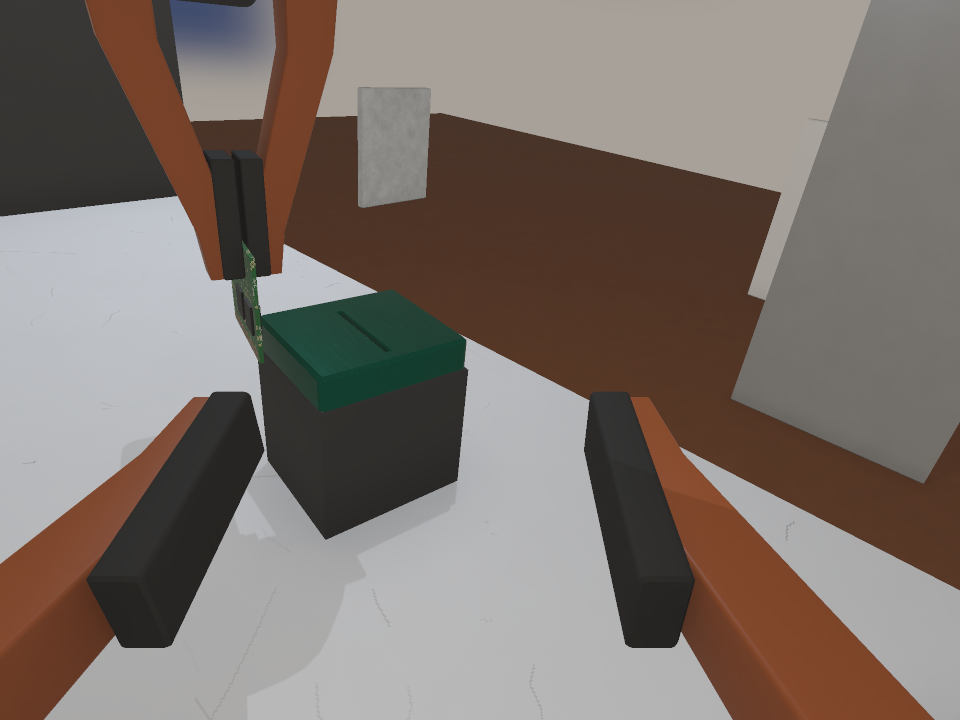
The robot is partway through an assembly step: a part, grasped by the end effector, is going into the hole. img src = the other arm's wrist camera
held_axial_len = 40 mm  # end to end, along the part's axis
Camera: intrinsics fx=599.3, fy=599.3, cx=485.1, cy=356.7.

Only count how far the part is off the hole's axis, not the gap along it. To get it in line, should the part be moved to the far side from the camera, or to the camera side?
To the far side from the camera, 8.3 mm.
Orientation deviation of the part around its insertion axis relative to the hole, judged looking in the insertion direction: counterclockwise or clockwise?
clockwise
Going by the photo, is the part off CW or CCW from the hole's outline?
It's off 8° CW.
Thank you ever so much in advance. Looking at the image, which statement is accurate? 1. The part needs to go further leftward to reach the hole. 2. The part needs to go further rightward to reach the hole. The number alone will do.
2
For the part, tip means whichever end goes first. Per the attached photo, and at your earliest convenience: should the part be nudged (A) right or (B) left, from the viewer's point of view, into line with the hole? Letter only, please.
A
